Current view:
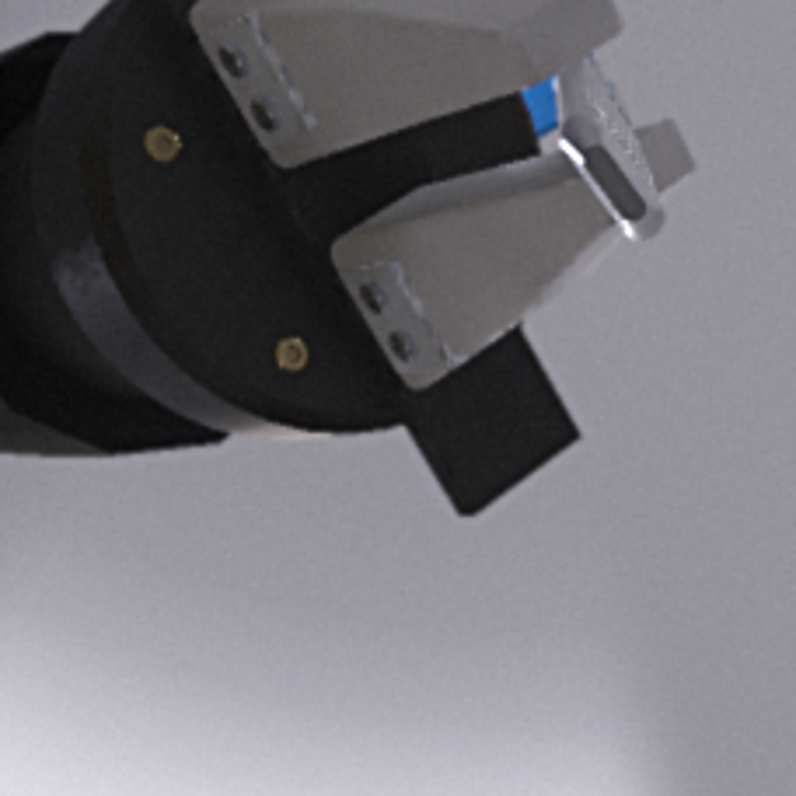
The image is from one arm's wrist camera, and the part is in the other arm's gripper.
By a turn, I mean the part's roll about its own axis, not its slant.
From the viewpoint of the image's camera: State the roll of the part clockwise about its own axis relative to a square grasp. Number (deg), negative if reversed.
-9
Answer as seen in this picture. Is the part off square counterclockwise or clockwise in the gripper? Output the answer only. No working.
Counterclockwise
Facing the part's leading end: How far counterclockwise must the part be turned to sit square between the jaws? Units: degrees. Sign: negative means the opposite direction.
-9
